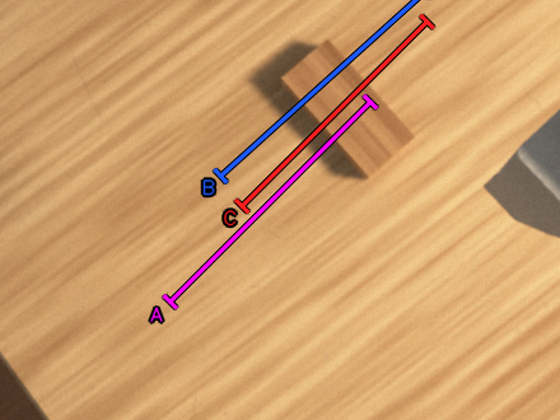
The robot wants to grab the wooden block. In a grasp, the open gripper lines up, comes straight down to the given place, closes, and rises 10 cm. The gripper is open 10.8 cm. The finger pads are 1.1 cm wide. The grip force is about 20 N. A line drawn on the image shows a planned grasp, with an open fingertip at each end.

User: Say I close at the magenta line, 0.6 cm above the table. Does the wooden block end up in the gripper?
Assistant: No
